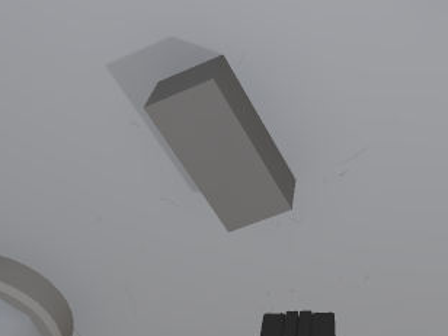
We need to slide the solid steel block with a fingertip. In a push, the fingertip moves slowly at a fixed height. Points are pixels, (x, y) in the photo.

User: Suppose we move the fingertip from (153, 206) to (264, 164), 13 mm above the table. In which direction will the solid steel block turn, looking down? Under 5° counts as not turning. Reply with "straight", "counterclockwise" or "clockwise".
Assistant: counterclockwise
